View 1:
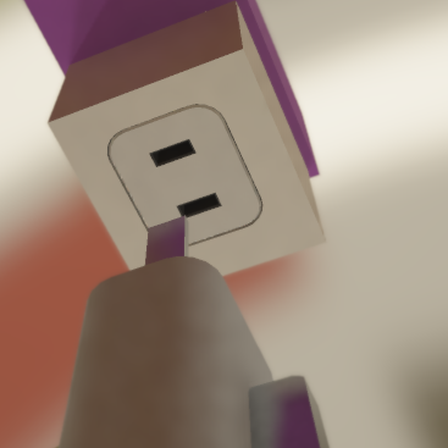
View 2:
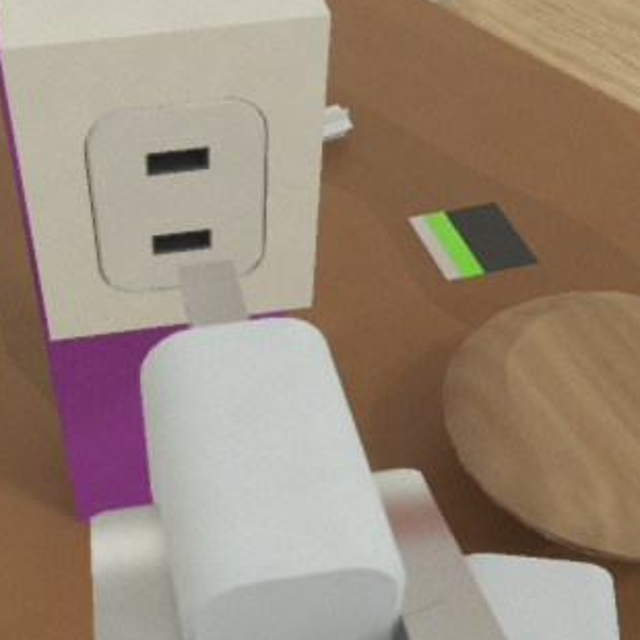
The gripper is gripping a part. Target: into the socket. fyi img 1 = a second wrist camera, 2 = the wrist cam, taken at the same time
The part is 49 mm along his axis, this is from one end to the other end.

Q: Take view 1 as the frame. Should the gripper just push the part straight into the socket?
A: Yes. It's lined up and straight, so slide it straight in.
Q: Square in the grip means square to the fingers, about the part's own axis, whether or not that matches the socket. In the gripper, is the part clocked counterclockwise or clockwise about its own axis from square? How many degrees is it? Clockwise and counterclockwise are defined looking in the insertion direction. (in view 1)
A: 0°
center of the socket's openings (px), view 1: (186, 180)
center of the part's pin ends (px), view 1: (184, 253)
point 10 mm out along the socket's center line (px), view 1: (185, 212)
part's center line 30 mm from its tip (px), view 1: (180, 416)
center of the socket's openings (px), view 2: (179, 203)
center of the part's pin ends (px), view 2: (205, 307)
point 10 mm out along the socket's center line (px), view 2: (191, 250)
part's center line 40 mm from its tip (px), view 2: (273, 582)
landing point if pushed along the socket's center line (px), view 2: (179, 203)
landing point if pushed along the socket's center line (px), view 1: (186, 180)
